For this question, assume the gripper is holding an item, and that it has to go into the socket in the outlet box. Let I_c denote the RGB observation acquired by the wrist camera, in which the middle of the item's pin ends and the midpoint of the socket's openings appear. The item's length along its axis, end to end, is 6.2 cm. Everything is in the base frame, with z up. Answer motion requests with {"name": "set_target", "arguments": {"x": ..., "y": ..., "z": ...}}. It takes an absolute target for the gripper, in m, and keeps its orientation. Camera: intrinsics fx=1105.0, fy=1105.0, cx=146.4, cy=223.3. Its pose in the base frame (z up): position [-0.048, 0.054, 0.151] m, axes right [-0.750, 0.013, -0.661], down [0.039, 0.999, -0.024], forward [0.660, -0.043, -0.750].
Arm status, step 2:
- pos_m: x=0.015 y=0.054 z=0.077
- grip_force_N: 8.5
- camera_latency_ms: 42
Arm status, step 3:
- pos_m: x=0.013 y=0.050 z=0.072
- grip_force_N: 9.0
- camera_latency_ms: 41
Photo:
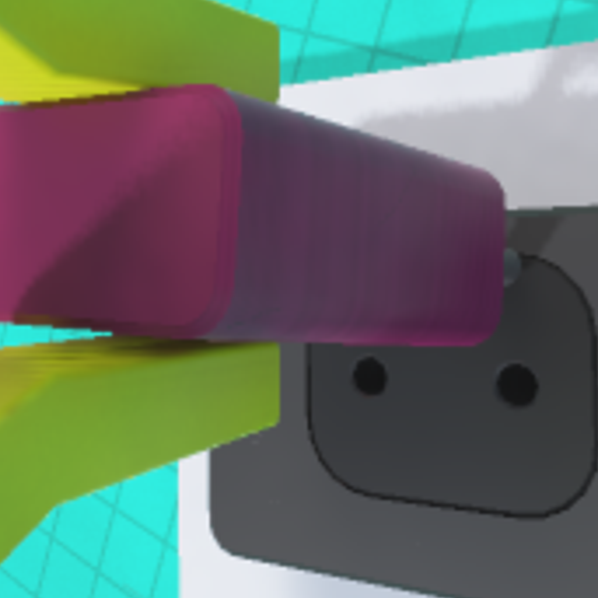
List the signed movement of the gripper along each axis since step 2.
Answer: x=-0.002 y=-0.004 z=-0.005
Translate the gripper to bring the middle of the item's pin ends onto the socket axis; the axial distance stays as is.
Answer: {"name": "set_target", "arguments": {"x": 0.013, "y": 0.064, "z": 0.072}}
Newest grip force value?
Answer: 9.0 N
